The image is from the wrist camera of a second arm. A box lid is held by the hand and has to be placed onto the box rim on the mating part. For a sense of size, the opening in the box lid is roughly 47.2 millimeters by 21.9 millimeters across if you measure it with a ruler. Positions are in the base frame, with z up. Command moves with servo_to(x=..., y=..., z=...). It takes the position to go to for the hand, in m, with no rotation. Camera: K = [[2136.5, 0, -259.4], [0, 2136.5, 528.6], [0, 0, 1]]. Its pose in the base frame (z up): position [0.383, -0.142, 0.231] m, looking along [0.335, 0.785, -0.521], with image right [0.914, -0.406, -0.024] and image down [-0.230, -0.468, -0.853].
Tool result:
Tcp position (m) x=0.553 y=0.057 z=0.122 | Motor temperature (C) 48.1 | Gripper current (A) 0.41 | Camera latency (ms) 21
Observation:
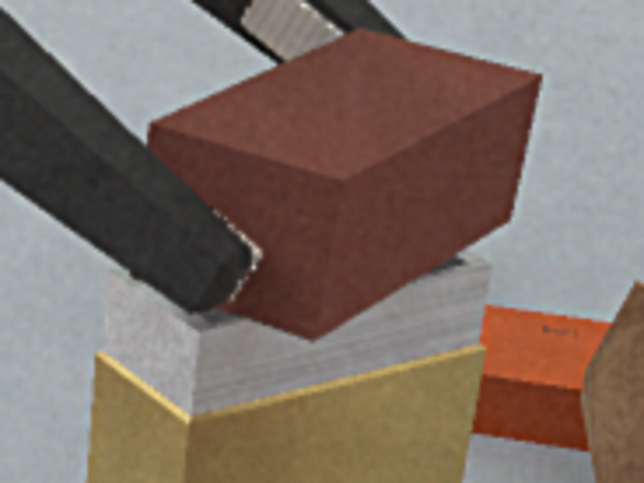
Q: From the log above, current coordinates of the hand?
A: x=0.553 y=0.057 z=0.122
